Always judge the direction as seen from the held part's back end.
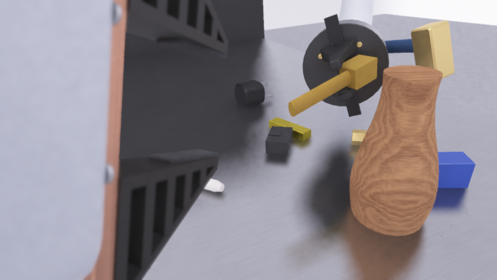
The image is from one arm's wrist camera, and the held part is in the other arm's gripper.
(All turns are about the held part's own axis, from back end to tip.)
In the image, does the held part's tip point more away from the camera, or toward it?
Toward
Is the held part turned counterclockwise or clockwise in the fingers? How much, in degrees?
Counterclockwise, 16.0°
